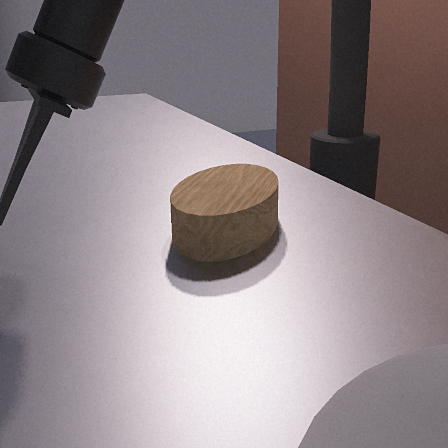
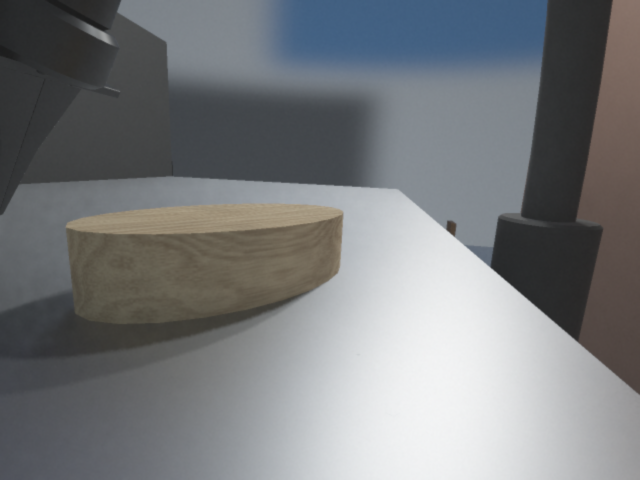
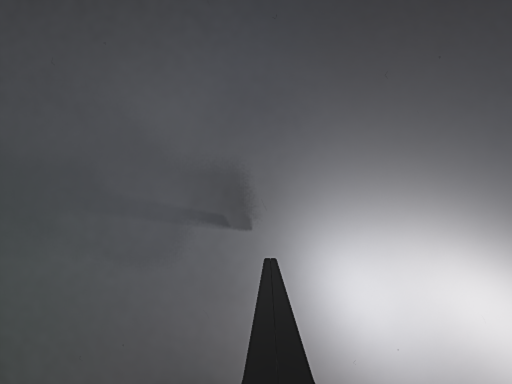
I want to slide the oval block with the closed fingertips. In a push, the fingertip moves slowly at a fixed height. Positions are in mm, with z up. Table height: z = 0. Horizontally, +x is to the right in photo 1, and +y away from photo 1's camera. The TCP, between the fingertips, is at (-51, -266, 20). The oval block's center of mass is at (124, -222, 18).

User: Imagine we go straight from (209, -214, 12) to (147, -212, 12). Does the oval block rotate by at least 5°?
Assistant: Yes
